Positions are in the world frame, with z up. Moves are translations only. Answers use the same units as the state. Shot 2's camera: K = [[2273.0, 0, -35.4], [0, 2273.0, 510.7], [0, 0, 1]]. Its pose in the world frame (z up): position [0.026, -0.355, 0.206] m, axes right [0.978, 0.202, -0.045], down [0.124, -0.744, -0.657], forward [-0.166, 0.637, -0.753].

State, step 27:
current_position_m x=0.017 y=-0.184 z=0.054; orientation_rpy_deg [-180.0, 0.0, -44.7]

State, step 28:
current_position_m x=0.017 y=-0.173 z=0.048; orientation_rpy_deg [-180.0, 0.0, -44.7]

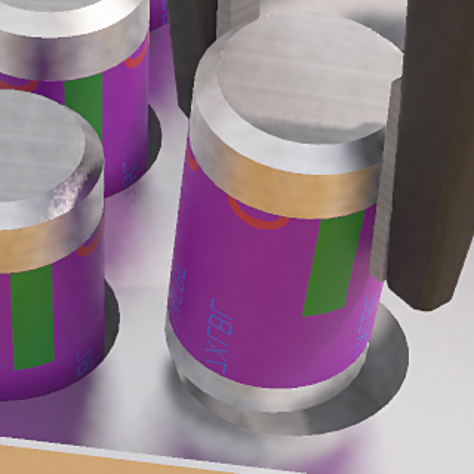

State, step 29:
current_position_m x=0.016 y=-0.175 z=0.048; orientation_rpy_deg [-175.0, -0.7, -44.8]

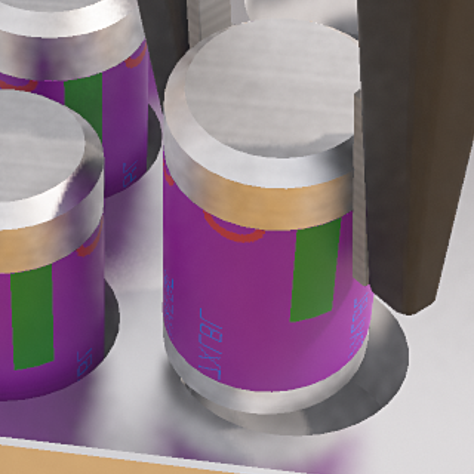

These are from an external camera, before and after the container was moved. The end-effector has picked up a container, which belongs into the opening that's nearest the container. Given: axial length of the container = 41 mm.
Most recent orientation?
[-175.0, -0.7, -44.8]
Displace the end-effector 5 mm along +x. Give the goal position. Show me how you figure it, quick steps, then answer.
Now at x=0.016 y=-0.175 z=0.048
Move by x=0.005 y=0.000 z=0.000
x: 0.016 + 0.005 = 0.021
y: -0.175 + 0.000 = -0.175
z: 0.048 + 0.000 = 0.048
So: x=0.021 y=-0.175 z=0.048
